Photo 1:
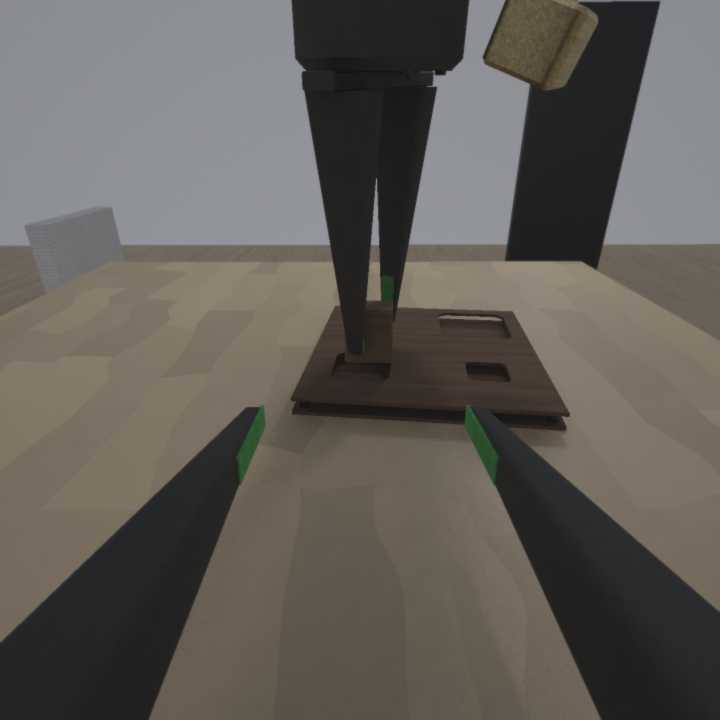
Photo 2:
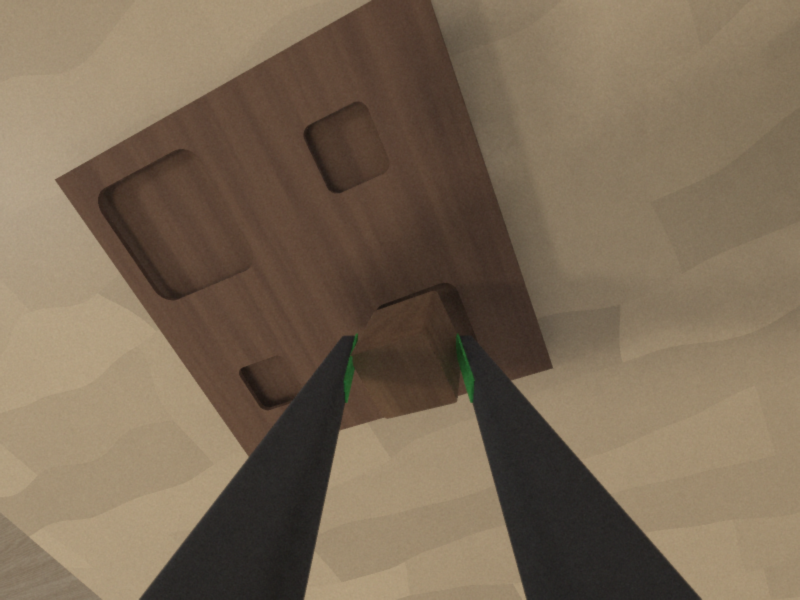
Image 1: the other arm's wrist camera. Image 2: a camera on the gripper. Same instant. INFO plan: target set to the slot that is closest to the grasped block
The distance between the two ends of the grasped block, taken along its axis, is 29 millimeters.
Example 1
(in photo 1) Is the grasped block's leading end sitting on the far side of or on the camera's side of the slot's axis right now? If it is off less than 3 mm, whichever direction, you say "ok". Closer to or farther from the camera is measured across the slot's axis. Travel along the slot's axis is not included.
ok
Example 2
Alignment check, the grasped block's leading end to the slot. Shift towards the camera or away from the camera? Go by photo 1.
towards
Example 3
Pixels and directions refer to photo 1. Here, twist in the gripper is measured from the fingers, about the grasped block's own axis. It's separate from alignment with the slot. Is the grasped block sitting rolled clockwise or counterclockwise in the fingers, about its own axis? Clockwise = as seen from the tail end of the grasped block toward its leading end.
counterclockwise
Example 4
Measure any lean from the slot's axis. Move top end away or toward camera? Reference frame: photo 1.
toward
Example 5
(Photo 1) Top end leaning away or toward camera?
away
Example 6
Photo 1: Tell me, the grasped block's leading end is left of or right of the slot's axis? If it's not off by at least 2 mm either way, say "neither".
right
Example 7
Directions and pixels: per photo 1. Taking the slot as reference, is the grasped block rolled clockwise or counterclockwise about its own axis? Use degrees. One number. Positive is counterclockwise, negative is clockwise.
2
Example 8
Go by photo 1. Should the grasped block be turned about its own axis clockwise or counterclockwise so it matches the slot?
clockwise
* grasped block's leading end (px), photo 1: [369, 355]
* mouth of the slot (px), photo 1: [361, 365]
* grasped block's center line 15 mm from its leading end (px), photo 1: [369, 329]
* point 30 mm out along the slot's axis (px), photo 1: [361, 316]
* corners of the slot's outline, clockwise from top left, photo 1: [337, 352], [391, 354], [388, 380], [328, 377]
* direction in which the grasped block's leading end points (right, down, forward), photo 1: [0.01, 0.94, 0.34]
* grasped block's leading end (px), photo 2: [418, 330]
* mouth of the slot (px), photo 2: [427, 331]
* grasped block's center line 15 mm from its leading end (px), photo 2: [411, 353]
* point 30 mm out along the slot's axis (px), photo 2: [424, 375]
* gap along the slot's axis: 5.9 mm
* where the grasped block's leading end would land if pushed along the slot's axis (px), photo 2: [418, 323]
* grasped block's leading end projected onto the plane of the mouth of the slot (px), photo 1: [369, 364]
